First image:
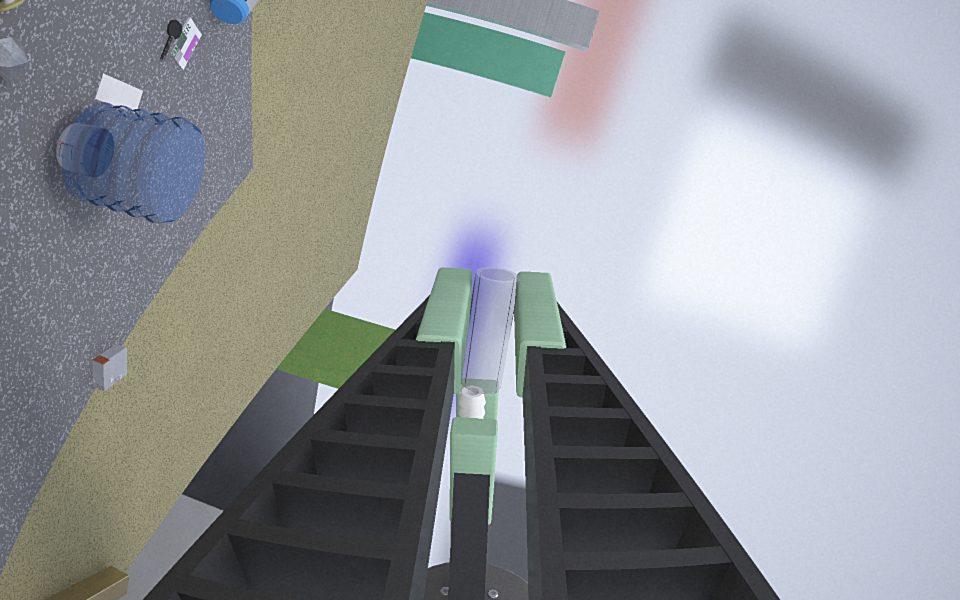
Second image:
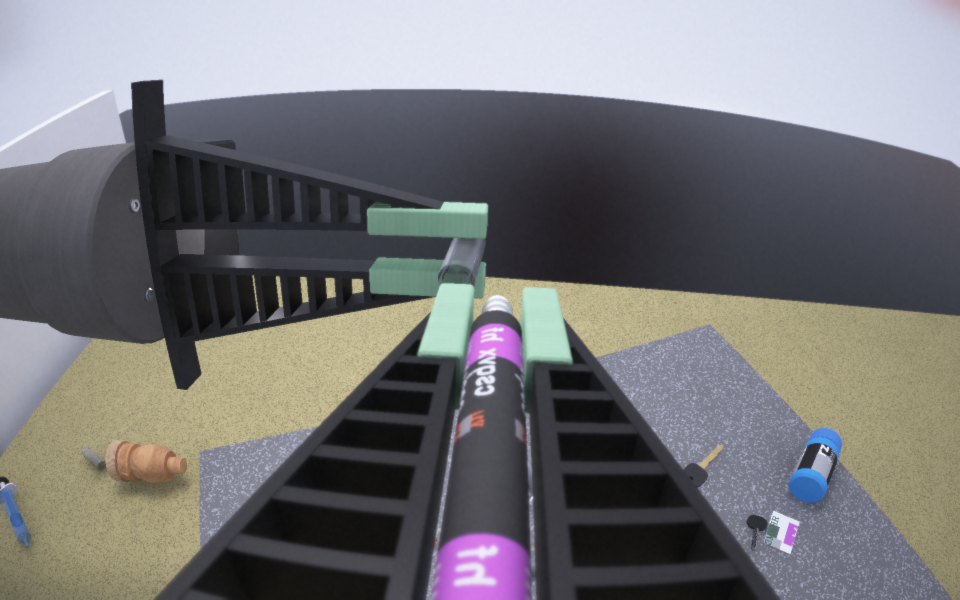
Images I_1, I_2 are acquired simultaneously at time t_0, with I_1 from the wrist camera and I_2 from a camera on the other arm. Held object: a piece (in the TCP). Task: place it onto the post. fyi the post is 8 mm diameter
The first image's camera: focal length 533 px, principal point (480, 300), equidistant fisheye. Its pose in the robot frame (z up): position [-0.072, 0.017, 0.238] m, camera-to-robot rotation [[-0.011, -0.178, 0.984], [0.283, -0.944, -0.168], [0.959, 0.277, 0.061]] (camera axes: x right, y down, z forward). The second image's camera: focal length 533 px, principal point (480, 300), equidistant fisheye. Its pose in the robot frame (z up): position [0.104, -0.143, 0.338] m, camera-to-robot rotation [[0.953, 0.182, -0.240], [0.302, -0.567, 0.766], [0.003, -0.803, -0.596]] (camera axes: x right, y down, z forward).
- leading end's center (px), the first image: (480, 383)
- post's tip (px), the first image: (472, 391)
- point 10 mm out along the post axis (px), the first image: (473, 362)
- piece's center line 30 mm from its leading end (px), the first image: (497, 276)
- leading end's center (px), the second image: (456, 280)
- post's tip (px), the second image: (497, 306)
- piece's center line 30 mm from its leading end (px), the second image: (469, 242)
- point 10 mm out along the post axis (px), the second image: (498, 292)
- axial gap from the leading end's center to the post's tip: 10.9 mm
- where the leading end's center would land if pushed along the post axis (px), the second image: (452, 295)
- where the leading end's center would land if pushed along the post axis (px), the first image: (479, 416)
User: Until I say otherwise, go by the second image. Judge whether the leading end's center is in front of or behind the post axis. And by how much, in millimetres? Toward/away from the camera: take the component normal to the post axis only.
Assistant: in front, 1.3 mm
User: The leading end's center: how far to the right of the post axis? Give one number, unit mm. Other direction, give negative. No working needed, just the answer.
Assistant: -12.2
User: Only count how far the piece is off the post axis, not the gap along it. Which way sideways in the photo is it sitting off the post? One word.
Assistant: left
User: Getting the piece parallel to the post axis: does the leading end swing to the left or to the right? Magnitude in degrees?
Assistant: right, 2.4 deg
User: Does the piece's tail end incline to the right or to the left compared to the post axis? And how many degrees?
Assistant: right, 2.4 deg
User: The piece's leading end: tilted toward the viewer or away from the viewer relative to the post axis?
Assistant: away
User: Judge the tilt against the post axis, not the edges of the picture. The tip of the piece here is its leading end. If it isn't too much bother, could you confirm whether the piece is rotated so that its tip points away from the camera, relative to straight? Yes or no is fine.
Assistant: Yes
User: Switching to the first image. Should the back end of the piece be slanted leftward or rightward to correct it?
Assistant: It should be slanted leftward.
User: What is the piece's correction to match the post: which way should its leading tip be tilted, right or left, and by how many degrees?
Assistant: Right, 5.3 degrees
